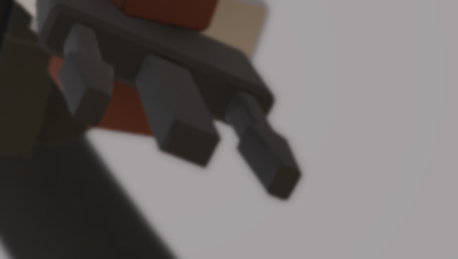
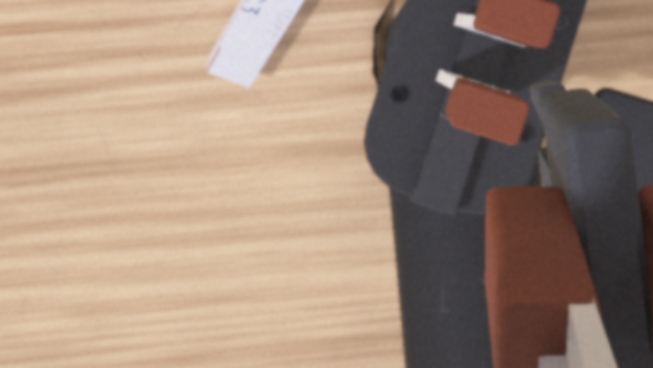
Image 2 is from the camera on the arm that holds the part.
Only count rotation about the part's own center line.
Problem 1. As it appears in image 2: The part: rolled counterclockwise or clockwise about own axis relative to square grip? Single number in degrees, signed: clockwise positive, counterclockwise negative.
-7

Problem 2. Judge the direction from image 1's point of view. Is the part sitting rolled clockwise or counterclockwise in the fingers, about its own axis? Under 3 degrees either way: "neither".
clockwise

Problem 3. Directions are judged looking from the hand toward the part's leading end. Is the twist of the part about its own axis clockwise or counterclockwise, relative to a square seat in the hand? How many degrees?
counterclockwise, 7 degrees

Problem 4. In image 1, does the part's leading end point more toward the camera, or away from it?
toward

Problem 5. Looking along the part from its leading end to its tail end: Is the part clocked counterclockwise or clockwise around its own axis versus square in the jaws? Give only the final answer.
clockwise
